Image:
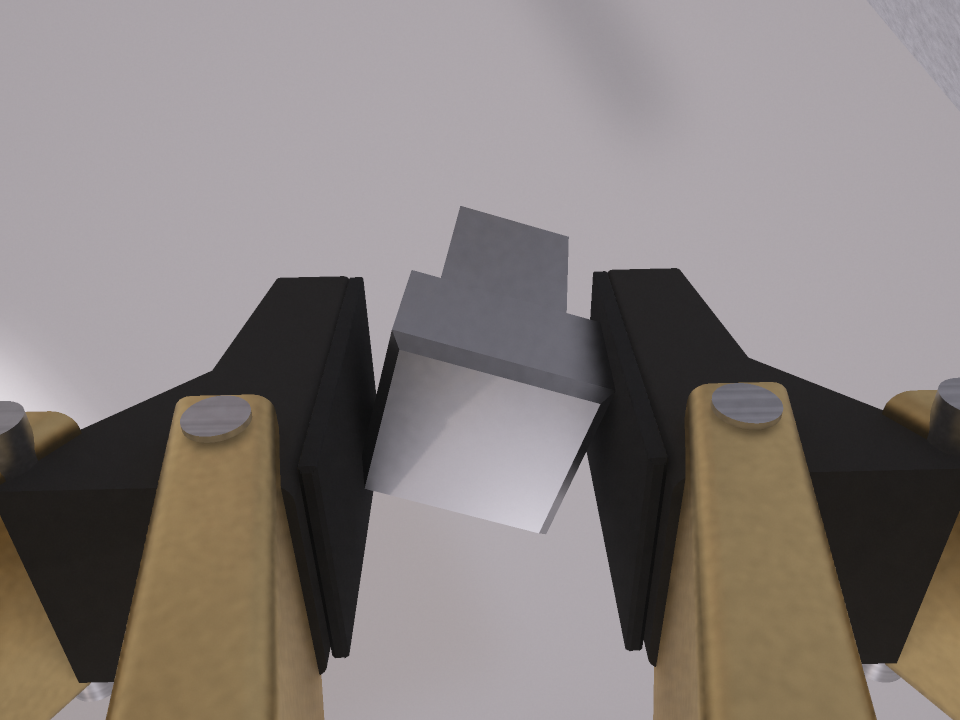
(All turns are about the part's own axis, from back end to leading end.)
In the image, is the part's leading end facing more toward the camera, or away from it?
Away

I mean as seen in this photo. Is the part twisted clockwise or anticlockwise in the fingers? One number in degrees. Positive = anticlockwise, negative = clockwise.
-16

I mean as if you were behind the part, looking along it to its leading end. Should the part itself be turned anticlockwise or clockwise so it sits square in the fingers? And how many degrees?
Anticlockwise, 16°
